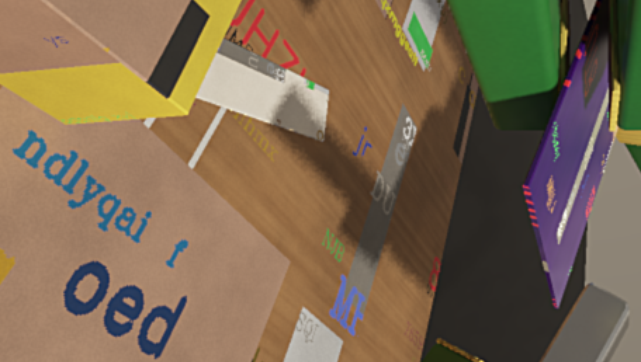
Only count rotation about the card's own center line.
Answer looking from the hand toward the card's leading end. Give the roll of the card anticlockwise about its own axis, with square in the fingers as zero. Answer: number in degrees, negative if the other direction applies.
-18

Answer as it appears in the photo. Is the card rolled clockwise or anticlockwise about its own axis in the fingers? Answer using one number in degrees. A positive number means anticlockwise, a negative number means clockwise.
-18

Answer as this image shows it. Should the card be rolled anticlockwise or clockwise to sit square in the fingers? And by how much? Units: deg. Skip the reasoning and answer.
Anticlockwise, 18 degrees
